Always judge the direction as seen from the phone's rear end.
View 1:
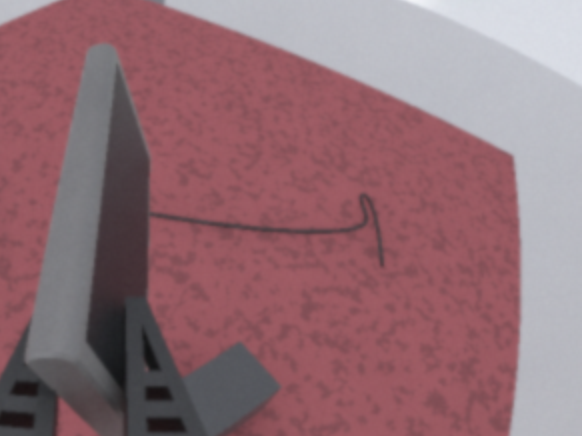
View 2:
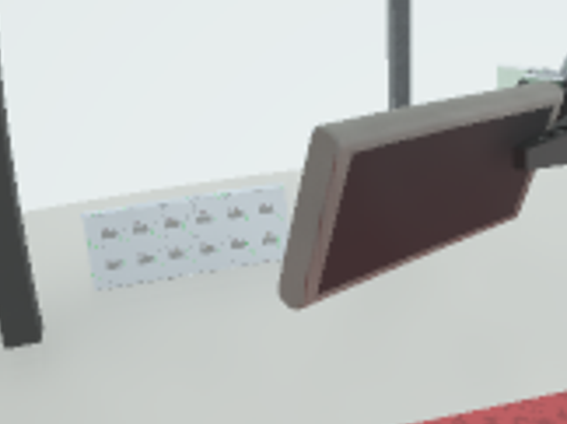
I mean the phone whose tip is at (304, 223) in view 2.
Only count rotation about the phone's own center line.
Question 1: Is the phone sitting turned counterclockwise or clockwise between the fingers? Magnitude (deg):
counterclockwise, 19.3°
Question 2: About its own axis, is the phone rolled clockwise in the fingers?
no
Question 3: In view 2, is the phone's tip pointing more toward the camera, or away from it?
toward
